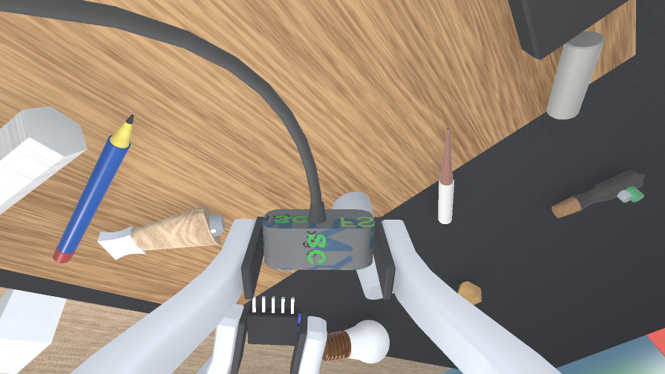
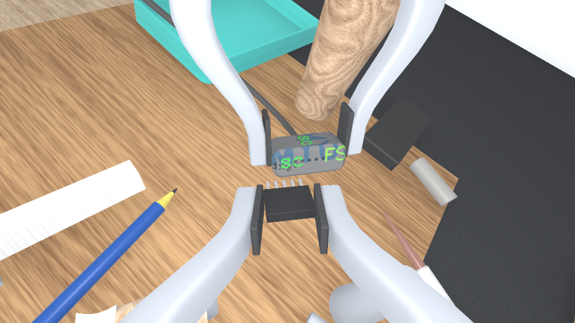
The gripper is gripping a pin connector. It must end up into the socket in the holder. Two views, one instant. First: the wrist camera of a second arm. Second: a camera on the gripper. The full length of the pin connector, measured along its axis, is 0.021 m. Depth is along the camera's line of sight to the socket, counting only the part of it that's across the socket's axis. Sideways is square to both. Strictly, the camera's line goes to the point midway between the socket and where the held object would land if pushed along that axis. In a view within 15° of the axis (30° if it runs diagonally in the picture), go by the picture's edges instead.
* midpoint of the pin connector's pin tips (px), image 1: (273, 297)
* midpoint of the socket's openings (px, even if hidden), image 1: (317, 261)
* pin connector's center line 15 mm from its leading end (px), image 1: (273, 328)
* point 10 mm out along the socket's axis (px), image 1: (316, 285)
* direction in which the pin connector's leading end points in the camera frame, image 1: [0.07, -0.92, -0.39]
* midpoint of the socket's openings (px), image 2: (309, 160)
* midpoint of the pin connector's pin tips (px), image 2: (283, 180)
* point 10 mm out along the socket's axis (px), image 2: (315, 170)
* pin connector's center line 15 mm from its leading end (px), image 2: (289, 204)
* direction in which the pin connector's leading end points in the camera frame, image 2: [-0.13, -0.55, 0.83]
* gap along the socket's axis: 15.0 mm
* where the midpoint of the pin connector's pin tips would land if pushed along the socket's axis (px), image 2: (277, 164)
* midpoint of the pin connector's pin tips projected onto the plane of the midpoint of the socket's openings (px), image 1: (271, 261)
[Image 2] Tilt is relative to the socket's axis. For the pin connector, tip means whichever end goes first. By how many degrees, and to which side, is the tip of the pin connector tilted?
5° to the right
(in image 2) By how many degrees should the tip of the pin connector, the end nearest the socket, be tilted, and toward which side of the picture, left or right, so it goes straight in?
5° to the left
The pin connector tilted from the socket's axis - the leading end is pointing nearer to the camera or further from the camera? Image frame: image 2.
nearer
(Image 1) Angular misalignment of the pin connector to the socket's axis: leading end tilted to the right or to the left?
right
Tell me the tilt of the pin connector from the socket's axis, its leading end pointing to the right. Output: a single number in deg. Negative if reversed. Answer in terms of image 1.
+3
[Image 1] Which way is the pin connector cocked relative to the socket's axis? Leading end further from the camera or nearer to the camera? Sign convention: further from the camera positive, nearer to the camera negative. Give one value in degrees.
-5
